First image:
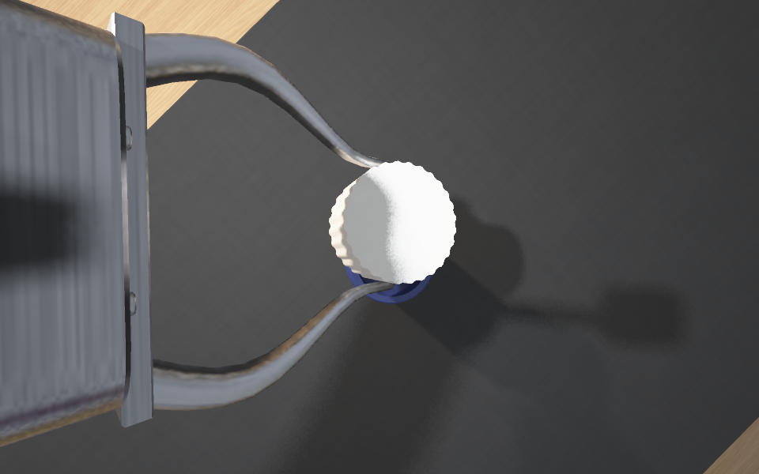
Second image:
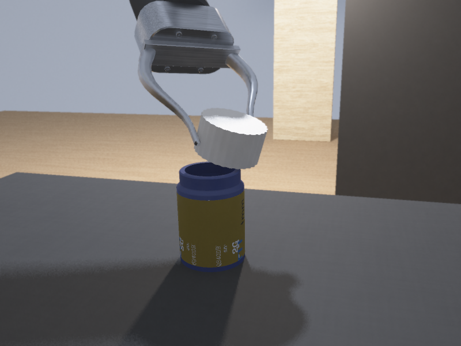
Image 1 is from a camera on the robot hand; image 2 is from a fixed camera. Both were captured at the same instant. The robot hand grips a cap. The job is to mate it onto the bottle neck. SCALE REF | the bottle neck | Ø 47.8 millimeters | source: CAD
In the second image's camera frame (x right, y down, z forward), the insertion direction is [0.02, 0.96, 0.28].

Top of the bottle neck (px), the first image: (392, 261)
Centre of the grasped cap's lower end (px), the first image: (380, 227)
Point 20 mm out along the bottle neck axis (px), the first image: (398, 268)
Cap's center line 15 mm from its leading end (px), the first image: (391, 225)
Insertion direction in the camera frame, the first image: [-0.10, -0.09, 0.99]
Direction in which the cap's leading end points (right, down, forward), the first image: [-0.36, 0.06, 0.93]
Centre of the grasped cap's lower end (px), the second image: (226, 153)
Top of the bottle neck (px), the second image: (209, 169)
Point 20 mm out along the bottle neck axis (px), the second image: (209, 143)
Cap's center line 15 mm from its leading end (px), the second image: (230, 136)
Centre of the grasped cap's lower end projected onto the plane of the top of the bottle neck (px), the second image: (226, 163)
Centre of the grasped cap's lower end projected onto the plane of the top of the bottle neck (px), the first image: (378, 226)
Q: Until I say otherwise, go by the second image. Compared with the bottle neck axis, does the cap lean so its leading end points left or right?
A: Left
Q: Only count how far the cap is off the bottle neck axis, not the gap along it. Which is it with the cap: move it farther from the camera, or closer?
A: Move it closer to the camera, 15.7 mm.
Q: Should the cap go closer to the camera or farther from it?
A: Closer
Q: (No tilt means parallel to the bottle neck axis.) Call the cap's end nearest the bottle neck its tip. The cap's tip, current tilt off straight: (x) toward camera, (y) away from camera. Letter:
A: y
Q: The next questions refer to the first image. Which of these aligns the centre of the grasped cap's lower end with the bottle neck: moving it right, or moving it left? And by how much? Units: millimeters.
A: 7.8 mm right
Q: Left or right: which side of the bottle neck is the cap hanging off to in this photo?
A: left
